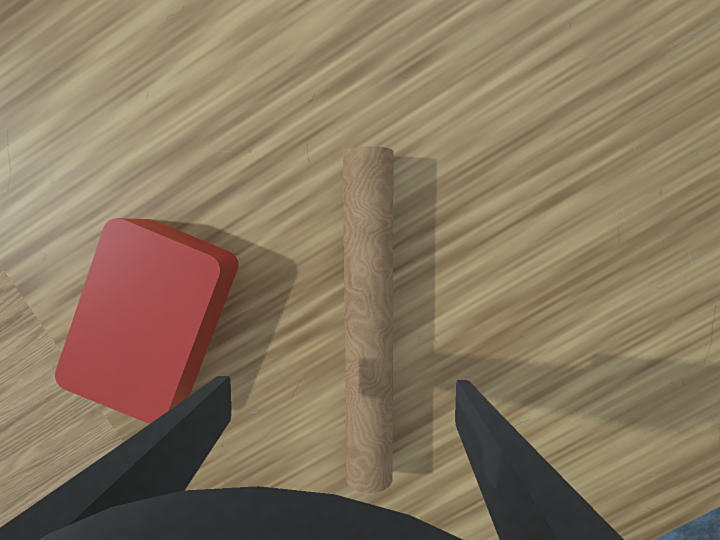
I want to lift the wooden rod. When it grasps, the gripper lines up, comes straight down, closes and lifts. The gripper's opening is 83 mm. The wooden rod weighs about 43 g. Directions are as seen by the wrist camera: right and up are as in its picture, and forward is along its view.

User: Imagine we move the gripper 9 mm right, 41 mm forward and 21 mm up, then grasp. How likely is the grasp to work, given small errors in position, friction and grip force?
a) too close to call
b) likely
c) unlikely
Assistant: a

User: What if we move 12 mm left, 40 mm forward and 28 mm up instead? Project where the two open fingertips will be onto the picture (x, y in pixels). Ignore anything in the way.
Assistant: (233, 311) and (409, 313)

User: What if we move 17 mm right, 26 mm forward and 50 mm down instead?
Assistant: (288, 492) and (479, 497)

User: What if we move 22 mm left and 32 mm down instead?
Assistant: (171, 482) and (395, 487)

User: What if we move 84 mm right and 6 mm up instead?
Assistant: (455, 380) and (683, 383)
